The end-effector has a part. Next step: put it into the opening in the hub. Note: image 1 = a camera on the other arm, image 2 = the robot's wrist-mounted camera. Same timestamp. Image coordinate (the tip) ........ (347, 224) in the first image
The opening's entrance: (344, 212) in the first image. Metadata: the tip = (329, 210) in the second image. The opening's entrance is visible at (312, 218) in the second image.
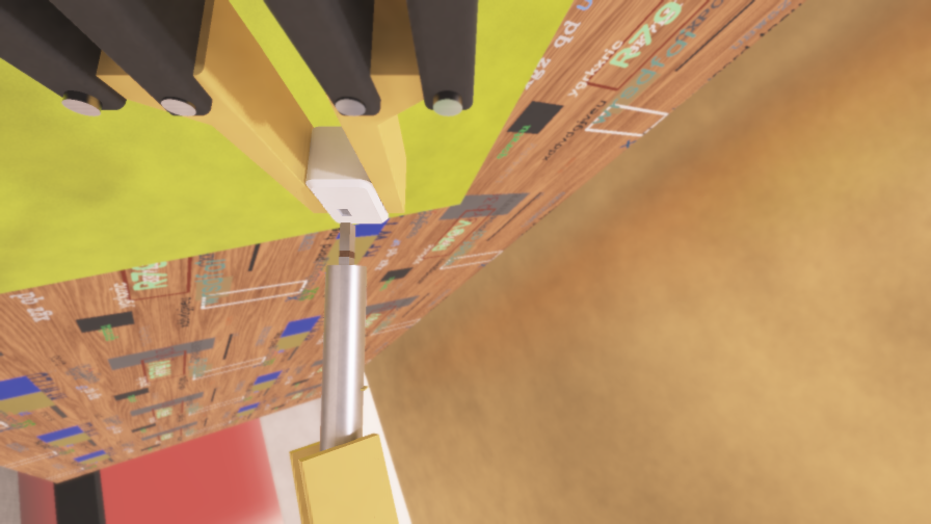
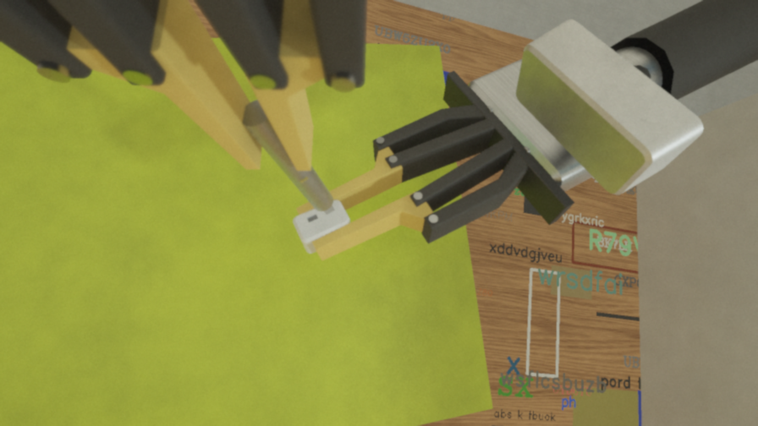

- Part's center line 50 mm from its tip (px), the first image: (341, 427)
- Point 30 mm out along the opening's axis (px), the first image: (335, 320)
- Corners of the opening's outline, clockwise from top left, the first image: (336, 208), (347, 208), (352, 216), (342, 216)
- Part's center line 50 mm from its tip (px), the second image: (289, 156)
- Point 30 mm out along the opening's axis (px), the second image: (301, 186)
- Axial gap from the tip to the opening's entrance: 6.8 mm
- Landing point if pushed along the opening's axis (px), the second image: (331, 217)
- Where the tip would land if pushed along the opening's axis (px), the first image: (350, 199)
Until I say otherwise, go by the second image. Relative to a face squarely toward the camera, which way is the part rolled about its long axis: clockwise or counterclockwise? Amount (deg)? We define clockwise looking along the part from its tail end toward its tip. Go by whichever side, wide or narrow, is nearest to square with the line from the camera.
Hard to tell from this view: probably between 12 deg clockwise and 17 deg counterclockwise. I'd look again from closer, or from another side.
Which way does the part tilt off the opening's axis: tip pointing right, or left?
Right
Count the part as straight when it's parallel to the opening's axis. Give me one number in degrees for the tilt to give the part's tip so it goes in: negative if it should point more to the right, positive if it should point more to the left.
+12°
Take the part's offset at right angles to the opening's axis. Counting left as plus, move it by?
9.3 mm
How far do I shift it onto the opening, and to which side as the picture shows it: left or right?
9.3 mm to the left
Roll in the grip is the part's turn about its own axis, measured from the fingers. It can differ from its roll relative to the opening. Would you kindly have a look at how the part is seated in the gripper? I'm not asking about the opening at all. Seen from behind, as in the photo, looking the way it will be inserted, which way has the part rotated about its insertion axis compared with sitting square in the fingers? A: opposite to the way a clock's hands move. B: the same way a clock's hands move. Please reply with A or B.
A
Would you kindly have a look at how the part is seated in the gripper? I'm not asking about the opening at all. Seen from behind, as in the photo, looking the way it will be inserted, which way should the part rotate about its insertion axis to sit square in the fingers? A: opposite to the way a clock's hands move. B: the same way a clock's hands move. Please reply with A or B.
B
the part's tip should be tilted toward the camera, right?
yes
